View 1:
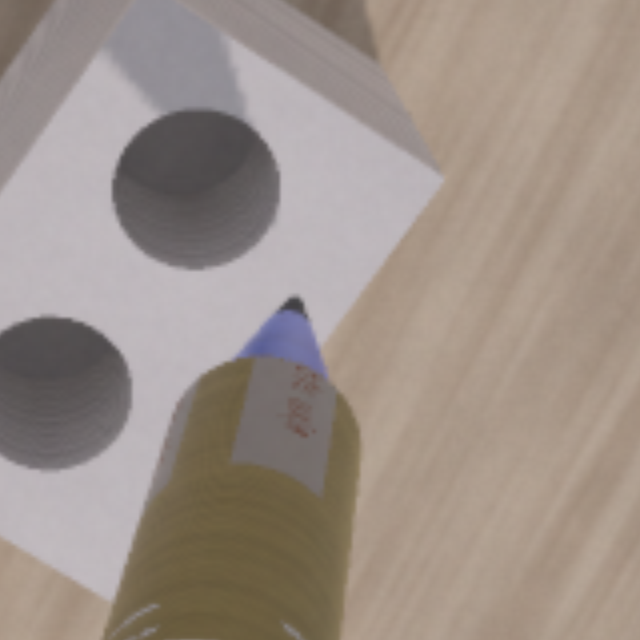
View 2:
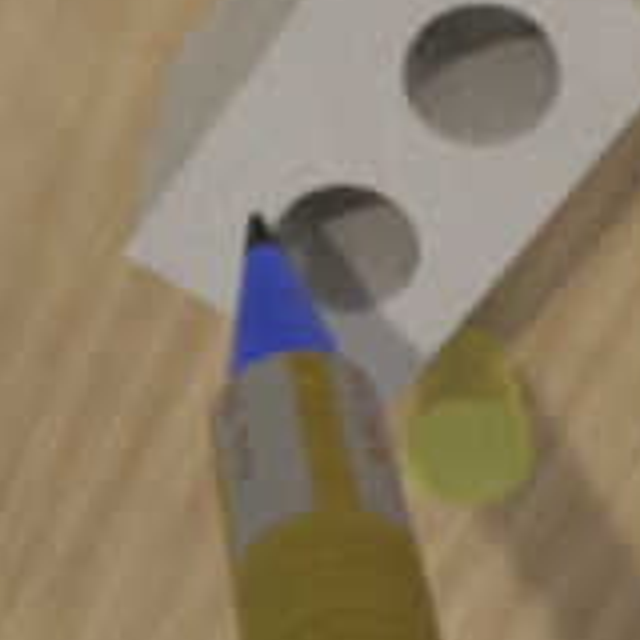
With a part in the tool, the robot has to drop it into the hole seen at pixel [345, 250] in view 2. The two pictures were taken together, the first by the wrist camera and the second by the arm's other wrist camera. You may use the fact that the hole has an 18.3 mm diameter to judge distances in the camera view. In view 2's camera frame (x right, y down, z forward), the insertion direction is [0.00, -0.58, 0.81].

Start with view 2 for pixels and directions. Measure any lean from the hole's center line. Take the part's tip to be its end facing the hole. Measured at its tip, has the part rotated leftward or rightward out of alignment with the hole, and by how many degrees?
Leftward, 10°
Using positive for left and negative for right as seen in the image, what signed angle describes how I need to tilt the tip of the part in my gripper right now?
-10°
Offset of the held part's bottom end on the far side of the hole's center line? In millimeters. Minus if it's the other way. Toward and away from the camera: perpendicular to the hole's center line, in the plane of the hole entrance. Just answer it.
-8.6
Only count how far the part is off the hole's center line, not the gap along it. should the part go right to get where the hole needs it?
yes
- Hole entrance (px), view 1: (196,189)
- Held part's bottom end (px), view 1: (294,303)
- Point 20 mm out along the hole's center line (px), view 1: (210,247)
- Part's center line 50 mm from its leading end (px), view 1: (255,487)
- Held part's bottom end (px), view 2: (255,218)
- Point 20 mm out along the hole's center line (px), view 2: (338,340)
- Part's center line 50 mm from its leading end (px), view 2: (307,478)
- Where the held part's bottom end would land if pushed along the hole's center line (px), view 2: (261,178)
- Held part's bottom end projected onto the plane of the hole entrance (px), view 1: (285,274)
